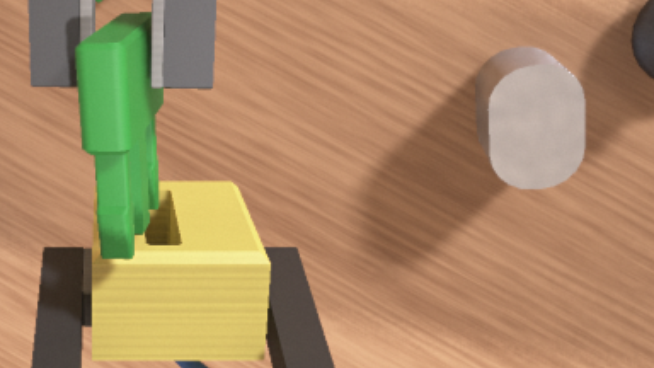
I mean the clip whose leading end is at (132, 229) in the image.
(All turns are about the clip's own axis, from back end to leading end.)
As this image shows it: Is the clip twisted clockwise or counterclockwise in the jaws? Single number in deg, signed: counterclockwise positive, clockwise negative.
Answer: -10
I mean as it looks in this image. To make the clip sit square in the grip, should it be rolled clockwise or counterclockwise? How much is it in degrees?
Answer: counterclockwise, 10°
